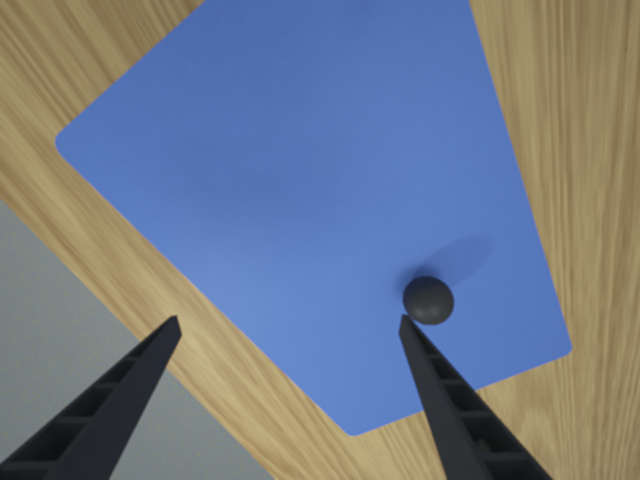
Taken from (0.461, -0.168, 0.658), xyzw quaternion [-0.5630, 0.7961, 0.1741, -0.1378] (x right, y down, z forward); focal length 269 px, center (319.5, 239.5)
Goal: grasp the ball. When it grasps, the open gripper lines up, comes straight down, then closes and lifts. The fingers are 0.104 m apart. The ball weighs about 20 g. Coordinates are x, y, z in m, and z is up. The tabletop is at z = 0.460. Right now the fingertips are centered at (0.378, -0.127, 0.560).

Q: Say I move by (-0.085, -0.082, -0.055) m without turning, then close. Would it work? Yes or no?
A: No

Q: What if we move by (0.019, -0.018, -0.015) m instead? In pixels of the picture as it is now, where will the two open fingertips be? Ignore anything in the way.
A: (204, 264) and (419, 264)

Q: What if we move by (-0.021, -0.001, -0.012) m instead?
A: (212, 337) and (402, 336)
